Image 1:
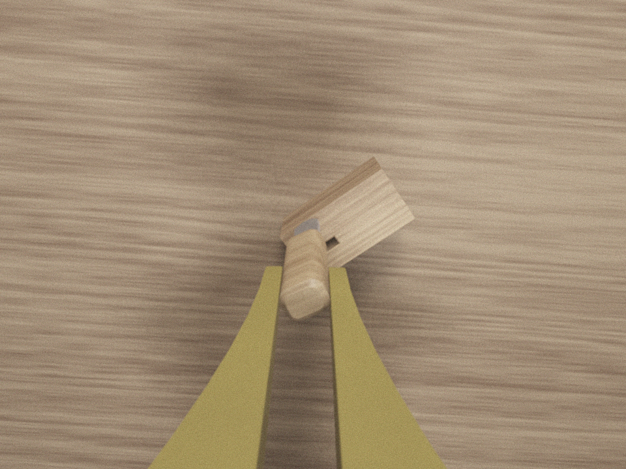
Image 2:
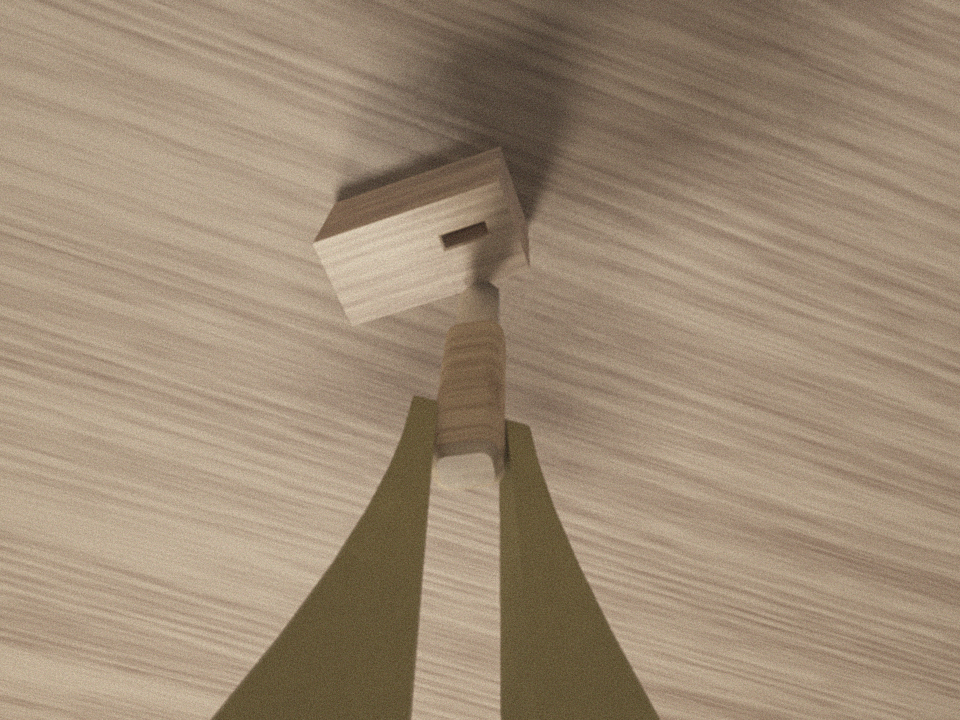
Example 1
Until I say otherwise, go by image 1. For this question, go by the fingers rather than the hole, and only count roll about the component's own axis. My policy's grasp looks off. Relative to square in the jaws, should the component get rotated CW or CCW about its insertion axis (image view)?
CW
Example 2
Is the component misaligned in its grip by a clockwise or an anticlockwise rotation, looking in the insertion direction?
Anticlockwise
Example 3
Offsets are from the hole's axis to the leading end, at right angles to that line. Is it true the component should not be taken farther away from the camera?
No
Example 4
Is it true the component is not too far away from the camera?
Yes
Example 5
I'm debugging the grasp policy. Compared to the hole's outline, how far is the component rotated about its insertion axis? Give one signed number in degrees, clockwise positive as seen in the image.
9.5°
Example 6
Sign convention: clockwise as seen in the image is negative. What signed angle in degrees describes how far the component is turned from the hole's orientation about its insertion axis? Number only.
-9.5
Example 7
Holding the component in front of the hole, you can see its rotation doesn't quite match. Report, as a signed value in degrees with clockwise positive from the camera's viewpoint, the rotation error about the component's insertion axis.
+9.5 degrees
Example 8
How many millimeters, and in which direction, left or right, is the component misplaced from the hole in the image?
8.4 mm, left
